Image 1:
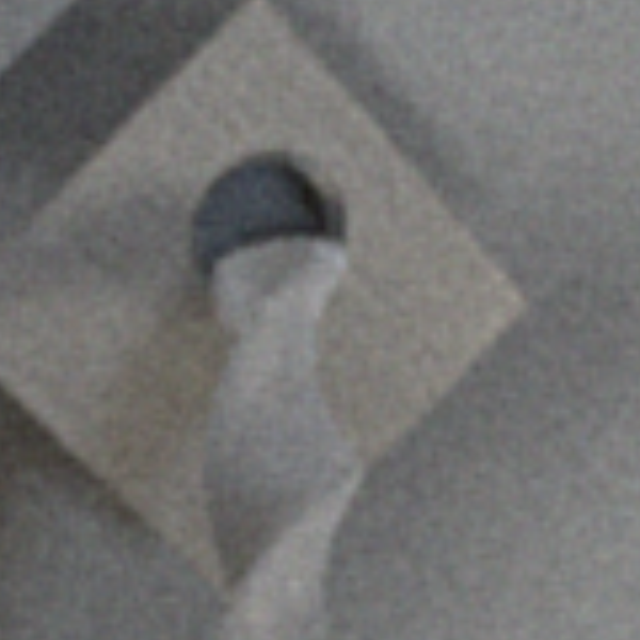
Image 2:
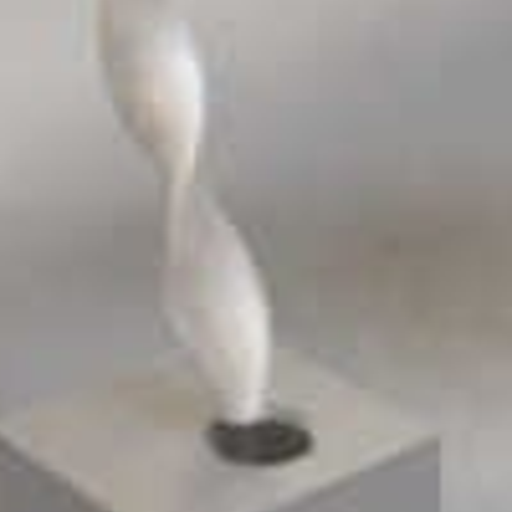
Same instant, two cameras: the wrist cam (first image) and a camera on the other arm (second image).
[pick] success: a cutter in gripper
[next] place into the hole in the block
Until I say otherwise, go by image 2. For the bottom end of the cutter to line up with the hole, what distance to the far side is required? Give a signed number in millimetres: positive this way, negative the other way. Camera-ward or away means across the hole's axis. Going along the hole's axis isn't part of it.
0
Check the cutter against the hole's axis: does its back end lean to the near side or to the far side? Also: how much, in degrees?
Far side, 23 deg
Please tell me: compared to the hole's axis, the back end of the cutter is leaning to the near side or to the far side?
Far side
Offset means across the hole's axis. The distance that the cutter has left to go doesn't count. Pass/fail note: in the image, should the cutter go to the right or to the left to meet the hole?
To the right
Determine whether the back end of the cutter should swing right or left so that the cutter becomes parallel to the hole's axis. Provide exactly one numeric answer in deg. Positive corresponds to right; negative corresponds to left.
13
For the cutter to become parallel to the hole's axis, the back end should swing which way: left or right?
Right
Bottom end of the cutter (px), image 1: (279, 266)
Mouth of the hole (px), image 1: (269, 234)
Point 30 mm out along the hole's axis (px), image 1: (408, 336)
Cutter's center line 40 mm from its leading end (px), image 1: (283, 544)
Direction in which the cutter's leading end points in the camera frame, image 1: [0.05, -0.58, 0.81]
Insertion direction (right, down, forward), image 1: [-0.32, -0.34, 0.88]
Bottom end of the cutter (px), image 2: (246, 416)
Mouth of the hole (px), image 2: (263, 435)
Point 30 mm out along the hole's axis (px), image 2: (258, 228)
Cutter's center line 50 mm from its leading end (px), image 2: (147, 47)
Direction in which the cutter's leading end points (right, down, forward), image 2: [0.26, 0.96, 0.09]
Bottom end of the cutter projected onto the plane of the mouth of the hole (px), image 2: (246, 434)
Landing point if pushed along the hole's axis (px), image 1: (267, 257)
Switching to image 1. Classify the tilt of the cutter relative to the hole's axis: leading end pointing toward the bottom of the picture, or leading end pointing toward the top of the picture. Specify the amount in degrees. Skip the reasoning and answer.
Up, 15 deg
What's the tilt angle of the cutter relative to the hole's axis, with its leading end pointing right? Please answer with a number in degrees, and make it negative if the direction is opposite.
21
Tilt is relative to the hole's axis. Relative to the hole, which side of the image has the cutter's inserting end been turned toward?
Right
